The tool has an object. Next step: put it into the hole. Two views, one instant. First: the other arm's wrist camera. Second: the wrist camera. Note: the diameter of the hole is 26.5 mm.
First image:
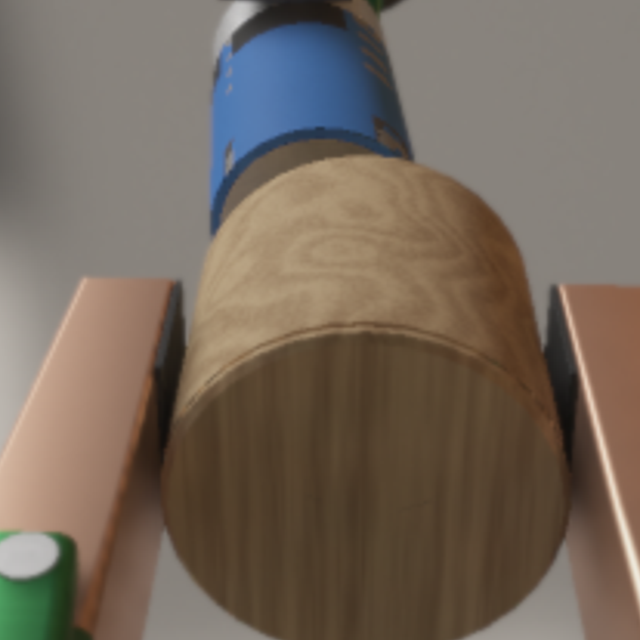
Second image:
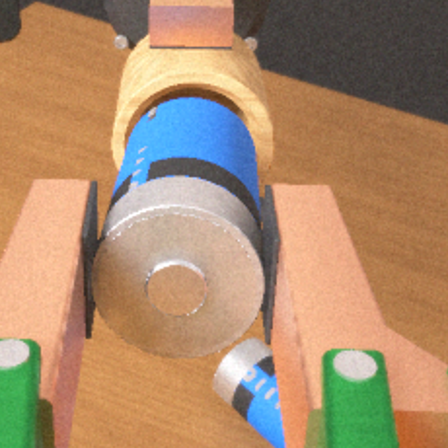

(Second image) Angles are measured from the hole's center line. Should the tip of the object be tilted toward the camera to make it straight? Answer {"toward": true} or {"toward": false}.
{"toward": true}
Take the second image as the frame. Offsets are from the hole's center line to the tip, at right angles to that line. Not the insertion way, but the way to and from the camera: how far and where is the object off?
5.3 mm too close to the camera
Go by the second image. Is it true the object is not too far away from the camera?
Yes
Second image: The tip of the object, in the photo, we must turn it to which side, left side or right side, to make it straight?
left
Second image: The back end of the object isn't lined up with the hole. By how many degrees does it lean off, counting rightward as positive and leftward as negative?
-3°
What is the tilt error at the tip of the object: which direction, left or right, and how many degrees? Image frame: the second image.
Right, 3°
